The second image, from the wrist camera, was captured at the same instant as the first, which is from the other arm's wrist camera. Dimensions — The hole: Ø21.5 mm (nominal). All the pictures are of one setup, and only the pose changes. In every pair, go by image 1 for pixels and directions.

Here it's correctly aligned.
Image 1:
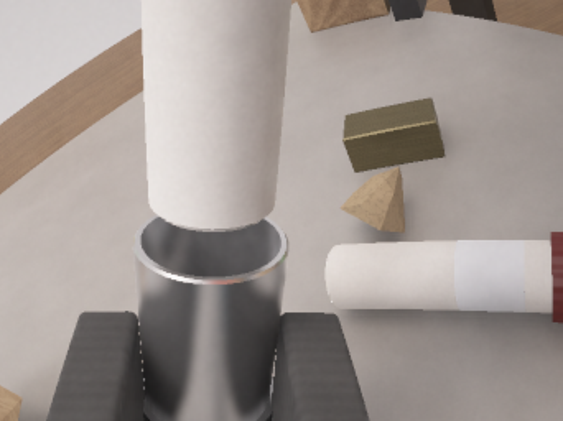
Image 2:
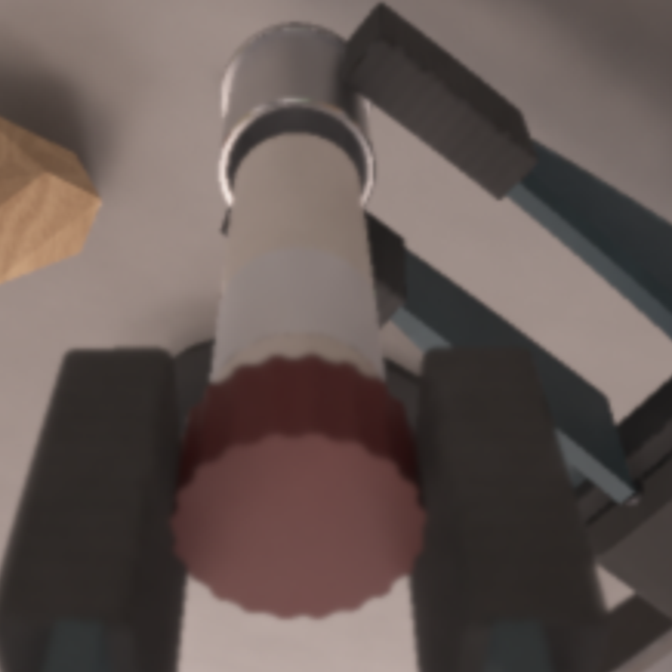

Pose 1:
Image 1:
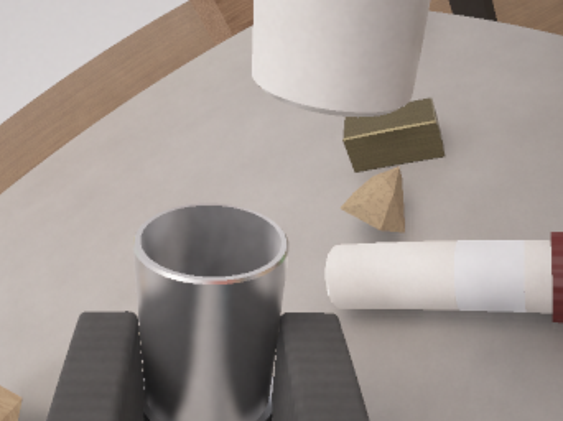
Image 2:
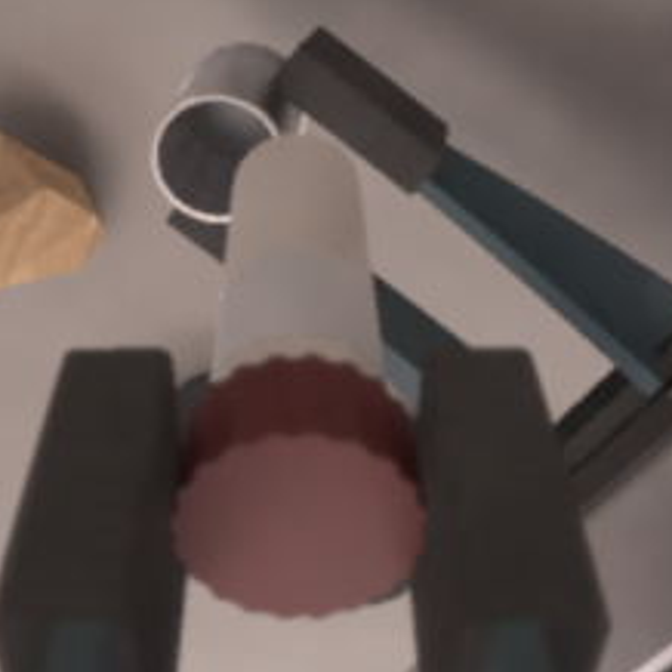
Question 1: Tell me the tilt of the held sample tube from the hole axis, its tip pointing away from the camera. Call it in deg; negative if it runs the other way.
7
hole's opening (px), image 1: (211,237)

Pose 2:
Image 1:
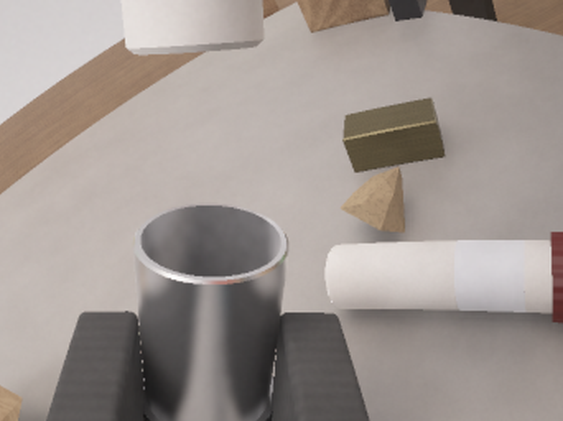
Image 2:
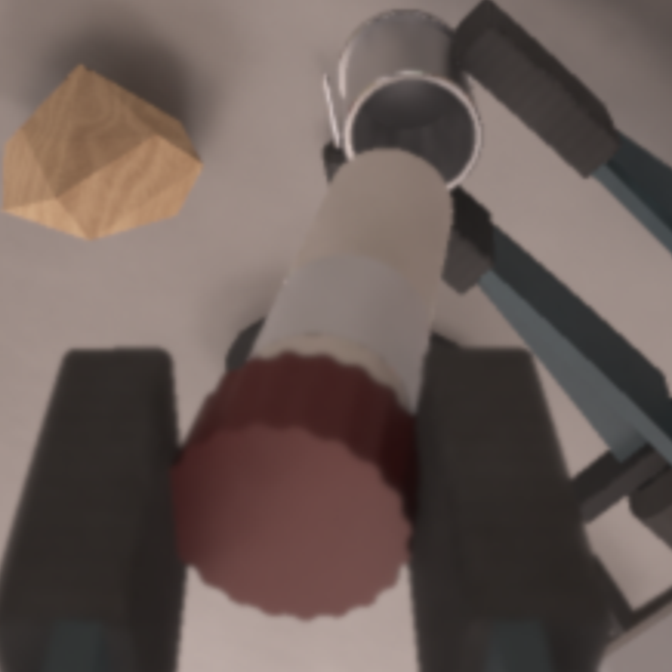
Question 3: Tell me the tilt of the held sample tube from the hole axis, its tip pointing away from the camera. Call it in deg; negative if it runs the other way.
-8
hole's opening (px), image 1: (211,237)

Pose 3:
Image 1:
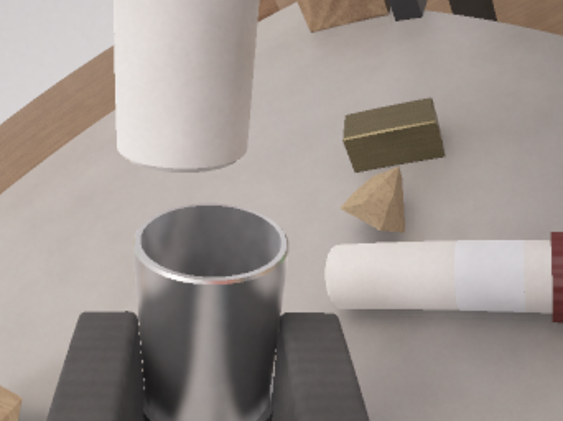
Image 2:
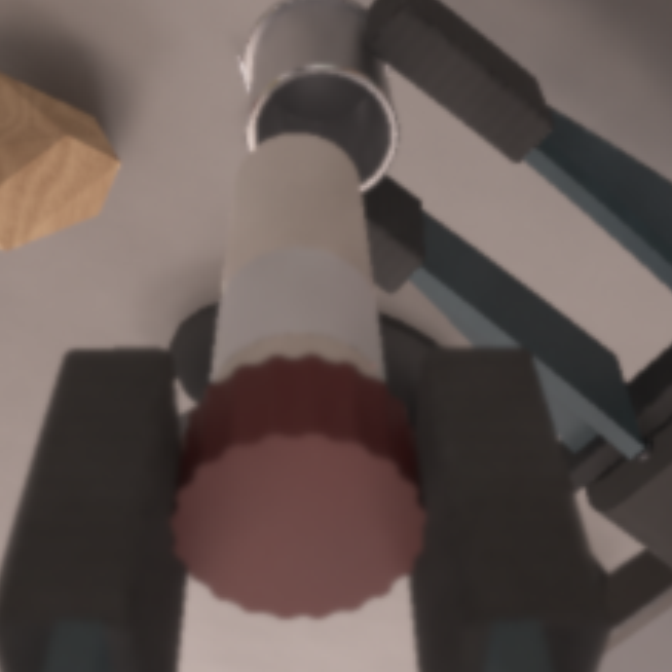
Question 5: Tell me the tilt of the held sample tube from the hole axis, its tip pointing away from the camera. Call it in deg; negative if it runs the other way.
-1
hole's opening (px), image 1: (211,237)
